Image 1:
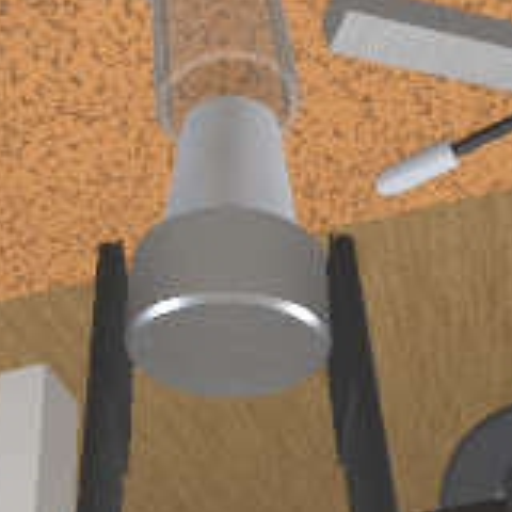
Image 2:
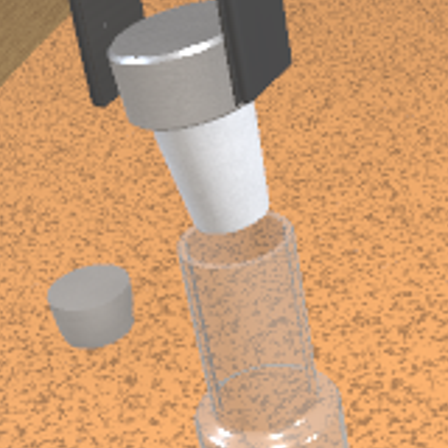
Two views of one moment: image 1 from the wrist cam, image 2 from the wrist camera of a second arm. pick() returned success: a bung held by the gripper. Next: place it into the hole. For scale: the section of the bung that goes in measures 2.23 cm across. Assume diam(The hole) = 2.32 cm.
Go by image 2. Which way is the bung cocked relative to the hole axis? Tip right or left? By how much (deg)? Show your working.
Tip at [231, 212]
30 mm back along its center line: [196, 93]
If it were straight, that would be at [211, 88]
The difference has a component of 15.4 px left
At about 4.69 px/mm, that's 15.4 / 4.69 = 3.3 mm
Its rear end leans asin(3.3 / 30) = 6° that way, so its tip points right
Answer: 6° right
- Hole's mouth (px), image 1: [228, 108]
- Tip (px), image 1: [230, 130]
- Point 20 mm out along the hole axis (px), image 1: [237, 187]
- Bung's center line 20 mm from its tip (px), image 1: [229, 218]
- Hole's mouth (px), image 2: [235, 237]
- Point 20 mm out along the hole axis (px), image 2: [221, 158]
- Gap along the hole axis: 6.3 mm
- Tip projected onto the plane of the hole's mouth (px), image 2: [236, 237]
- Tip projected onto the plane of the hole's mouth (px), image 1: [228, 106]
